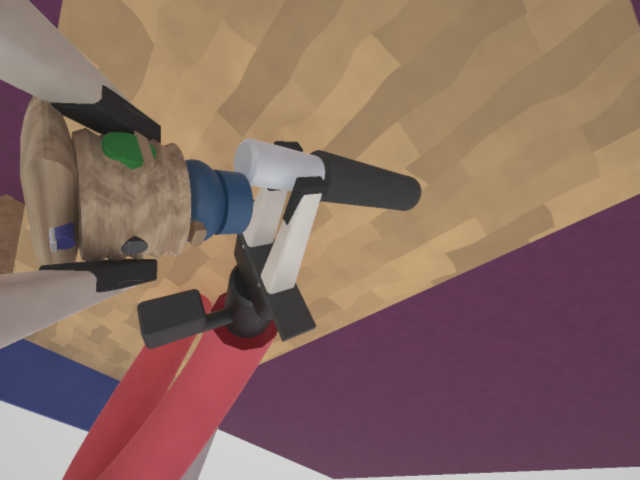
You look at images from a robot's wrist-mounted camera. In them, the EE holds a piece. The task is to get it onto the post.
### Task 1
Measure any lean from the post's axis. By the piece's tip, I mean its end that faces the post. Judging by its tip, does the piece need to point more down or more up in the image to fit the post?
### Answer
down
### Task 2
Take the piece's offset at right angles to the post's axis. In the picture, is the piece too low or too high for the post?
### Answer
It's too low in the picture.
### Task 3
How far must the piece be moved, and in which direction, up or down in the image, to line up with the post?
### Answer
18.9 mm up
